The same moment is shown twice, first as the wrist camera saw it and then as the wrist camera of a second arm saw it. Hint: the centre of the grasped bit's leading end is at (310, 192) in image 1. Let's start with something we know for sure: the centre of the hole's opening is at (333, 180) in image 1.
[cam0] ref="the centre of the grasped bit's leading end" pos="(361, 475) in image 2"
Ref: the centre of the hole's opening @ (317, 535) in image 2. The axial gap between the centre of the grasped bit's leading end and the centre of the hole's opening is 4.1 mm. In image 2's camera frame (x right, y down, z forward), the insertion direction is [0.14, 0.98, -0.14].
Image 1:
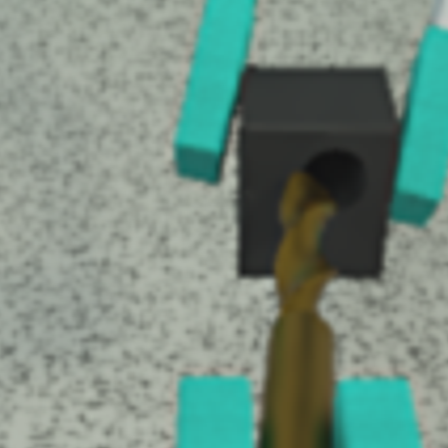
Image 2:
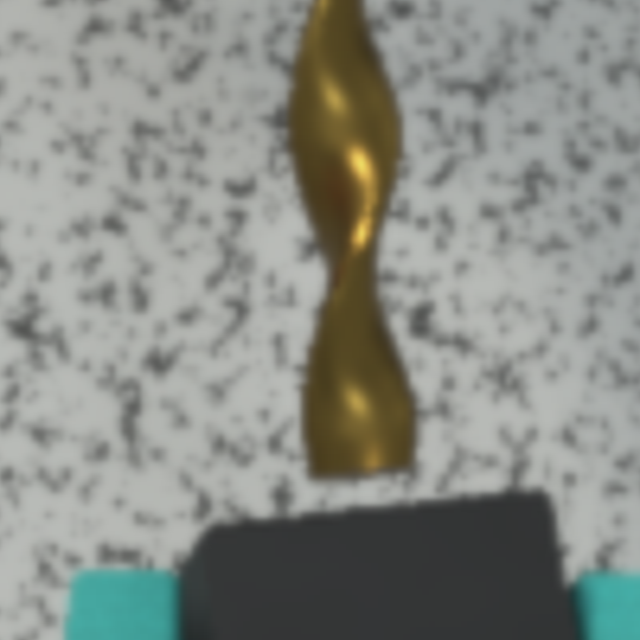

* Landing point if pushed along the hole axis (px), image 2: (370, 529)
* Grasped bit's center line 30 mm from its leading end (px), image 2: (343, 80)
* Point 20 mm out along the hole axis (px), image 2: (278, 275)
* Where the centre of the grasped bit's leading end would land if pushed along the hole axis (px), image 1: (309, 180)
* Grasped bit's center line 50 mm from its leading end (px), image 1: (300, 355)
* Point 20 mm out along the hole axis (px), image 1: (343, 244)
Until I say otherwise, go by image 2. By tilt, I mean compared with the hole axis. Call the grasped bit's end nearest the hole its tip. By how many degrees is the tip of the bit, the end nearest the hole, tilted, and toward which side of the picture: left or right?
5.9° to the left
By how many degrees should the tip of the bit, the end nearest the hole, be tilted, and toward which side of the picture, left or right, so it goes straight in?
5.9° to the right
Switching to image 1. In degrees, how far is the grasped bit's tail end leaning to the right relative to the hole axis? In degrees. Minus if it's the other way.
-4.1
